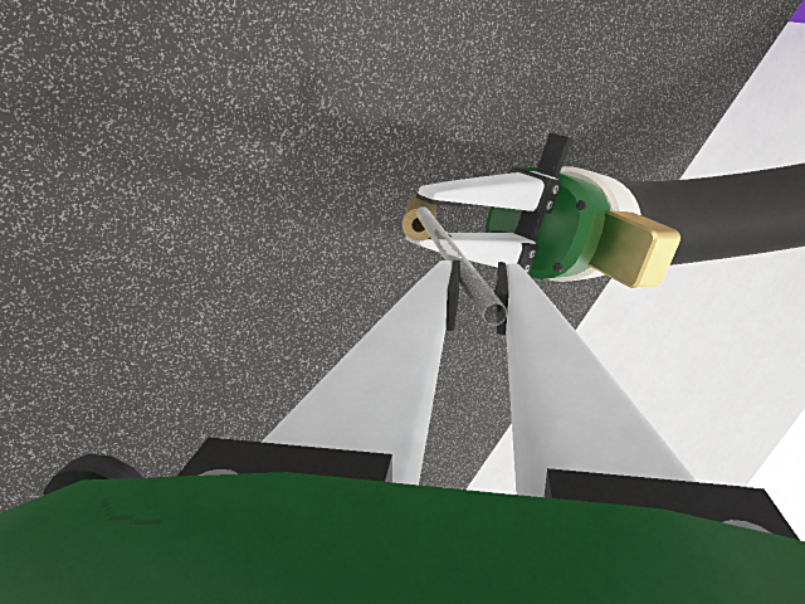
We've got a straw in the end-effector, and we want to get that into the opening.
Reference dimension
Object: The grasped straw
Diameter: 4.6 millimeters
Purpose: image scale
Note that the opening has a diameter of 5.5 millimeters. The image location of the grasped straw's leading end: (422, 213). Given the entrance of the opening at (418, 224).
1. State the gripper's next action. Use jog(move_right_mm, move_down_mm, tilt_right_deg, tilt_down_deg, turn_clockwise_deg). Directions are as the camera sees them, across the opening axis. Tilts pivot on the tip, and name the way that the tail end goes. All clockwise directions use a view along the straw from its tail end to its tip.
jog(-1.3, 4.7, -9, 1, 0)
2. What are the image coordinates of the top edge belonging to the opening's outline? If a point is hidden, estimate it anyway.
(419, 217)
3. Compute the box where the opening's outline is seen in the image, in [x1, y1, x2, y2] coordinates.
[411, 217, 426, 232]
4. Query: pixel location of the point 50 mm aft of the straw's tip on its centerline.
(446, 246)
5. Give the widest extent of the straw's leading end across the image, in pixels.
13 px
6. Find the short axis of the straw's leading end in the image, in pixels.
13 px
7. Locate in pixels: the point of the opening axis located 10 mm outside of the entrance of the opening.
(418, 231)
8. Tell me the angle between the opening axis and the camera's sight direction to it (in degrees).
12.6°
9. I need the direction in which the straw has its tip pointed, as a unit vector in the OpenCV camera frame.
[-0.09, -0.33, 0.94]
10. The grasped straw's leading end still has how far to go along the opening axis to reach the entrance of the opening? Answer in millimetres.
Unclear from nearly end-on: roughly 0 to 5 mm. A look from the side would settle it.
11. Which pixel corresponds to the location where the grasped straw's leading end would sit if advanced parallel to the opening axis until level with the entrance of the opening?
(422, 212)
